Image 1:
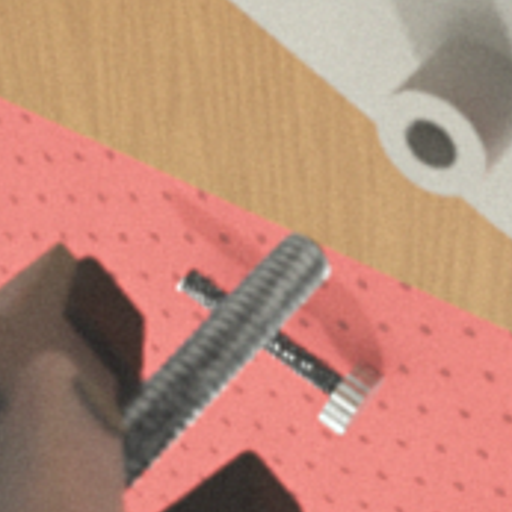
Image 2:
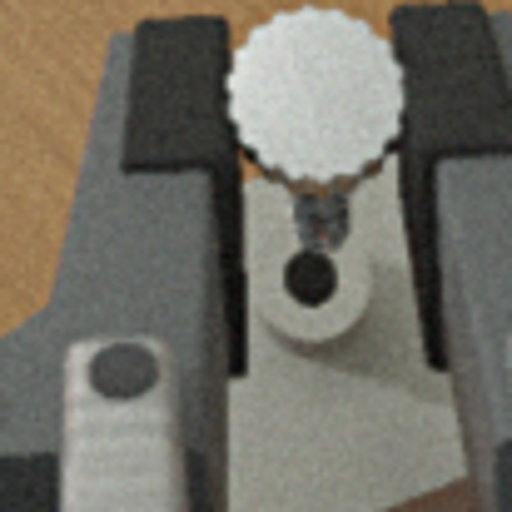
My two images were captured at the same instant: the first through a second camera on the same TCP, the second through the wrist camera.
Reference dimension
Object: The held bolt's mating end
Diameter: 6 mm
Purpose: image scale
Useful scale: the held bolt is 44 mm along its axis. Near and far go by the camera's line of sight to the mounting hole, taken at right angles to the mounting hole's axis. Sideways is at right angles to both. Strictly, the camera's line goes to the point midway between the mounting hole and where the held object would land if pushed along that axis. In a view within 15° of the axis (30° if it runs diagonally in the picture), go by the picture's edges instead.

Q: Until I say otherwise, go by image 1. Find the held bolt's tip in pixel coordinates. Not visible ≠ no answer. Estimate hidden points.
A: (306, 255)

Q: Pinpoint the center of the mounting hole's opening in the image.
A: (430, 144)

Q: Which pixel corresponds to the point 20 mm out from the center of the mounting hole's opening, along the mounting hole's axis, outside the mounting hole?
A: (326, 257)

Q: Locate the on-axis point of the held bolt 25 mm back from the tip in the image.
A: (151, 420)

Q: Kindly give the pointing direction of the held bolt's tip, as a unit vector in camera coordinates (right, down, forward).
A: [0.60, -0.57, 0.56]

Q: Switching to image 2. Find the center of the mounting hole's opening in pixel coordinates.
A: (310, 277)

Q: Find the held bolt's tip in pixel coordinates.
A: (321, 225)

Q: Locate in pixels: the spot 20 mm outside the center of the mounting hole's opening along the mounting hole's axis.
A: (307, 231)

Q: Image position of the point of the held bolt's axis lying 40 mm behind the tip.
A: (316, 106)

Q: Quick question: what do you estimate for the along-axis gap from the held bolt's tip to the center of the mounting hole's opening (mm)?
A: 21.6 mm

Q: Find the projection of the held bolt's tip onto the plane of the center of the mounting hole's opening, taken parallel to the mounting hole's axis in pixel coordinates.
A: (324, 276)

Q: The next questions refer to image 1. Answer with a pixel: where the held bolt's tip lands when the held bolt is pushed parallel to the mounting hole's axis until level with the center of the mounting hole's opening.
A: (421, 133)

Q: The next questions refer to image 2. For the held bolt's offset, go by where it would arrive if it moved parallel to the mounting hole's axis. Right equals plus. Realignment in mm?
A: -1.5 mm

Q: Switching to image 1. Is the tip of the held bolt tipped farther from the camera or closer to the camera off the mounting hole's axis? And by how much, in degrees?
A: farther, 1°
